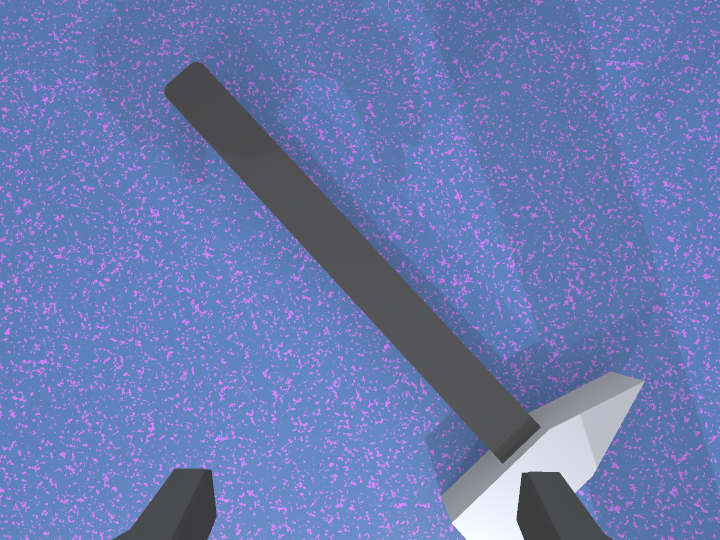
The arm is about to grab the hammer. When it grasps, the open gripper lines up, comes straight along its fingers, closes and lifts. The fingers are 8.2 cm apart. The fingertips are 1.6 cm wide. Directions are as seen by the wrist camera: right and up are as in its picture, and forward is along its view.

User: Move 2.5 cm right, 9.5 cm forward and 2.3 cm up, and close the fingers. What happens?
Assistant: It swings in the fingers, since they grip too far from its center of mass.

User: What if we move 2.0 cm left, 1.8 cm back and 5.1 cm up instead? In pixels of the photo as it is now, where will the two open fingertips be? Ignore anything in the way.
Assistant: (101, 310) and (456, 311)

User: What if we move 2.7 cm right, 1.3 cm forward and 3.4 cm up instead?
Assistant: (318, 359) and (592, 360)

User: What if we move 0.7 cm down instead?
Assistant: (214, 519) and (518, 523)

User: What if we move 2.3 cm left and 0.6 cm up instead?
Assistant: (128, 469) and (431, 472)

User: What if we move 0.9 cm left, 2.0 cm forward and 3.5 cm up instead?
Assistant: (207, 352) and (467, 353)

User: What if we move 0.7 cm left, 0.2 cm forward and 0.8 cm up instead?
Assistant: (189, 461) and (489, 464)

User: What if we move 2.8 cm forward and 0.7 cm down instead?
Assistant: (242, 471) and (488, 473)
